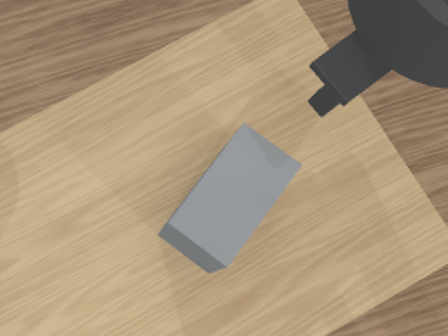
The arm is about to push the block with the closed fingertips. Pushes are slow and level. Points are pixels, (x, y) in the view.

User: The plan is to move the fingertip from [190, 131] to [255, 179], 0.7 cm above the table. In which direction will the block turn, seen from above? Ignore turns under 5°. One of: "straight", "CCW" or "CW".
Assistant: CW

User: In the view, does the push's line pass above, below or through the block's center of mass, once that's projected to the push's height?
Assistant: Above it

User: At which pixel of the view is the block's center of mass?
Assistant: [225, 202]
